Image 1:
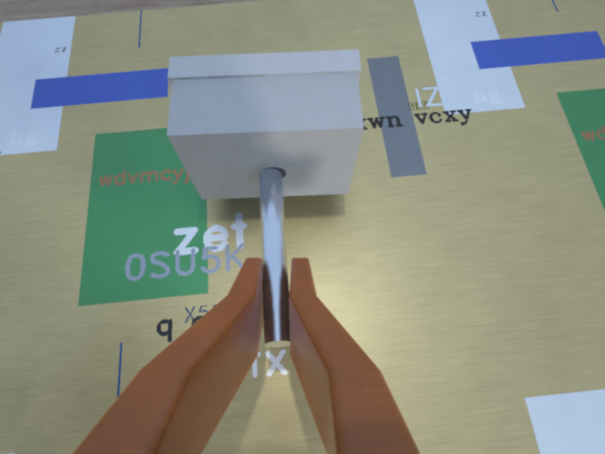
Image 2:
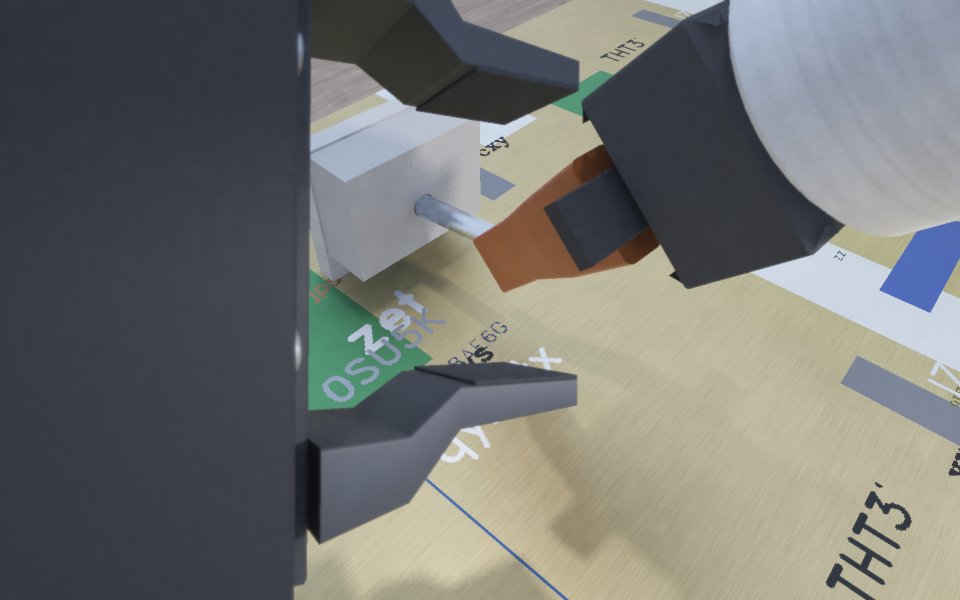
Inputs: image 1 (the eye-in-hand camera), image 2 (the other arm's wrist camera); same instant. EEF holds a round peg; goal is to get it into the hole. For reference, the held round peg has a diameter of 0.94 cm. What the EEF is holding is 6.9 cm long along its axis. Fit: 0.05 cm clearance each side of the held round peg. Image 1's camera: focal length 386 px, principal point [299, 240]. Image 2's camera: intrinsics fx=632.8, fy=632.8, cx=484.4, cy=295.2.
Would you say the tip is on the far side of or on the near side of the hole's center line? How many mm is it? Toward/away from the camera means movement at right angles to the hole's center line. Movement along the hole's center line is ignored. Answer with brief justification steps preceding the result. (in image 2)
Image 2: tip at [423, 205], hole at [423, 205]
Image 1: tip at [270, 175], hole at [274, 173]
Let g be the gap along the axis, d the offset away from image 2's camera, and s the offset downward in image 2
s ≈ 0.0 mm
In image 2 it looks 0.0 mm out along the axis: 0.77 g + 0.63 d = 0.0
In image 1 it looks -1.5 mm across the axis (right is positive): 0.69 d - 0.72 s = -1.5
Solving: g = 1.8 mm, d = -2.2 mm
Final answer: near side, 2.2 mm
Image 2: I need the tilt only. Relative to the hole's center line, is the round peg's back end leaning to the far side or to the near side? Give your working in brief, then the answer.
Tip at [423, 205]
30 mm back along its center line: [474, 229]
If it were straight, that would be at [473, 237]
The difference has a component of 2.9 px to the near side
At about 1.42 px/mm, that's 2.9 / 1.42 = 2.0 mm
Its back end leans asin(2.0 / 30) = 4° that way, so its tip points to the far side
Final answer: near side
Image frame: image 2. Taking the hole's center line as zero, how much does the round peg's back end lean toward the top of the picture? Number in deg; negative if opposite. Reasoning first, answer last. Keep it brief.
Tip at [423, 205]
30 mm back along its center line: [474, 229]
If it were straight, that would be at [473, 237]
The difference has a component of 7.9 px toward the top of the picture
At about 2.54 px/mm, that's 7.9 / 2.54 = 3.1 mm
Its back end leans asin(3.1 / 30) = 6° that way, so its tip points toward the bottom of the picture
Final answer: +6
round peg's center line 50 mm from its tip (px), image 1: [275, 289]
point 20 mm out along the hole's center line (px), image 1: [274, 217]
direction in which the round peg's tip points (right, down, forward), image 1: [-0.07, -0.89, 0.46]
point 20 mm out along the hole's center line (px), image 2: [455, 226]
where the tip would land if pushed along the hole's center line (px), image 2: [421, 203]
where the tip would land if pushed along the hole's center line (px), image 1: [270, 171]
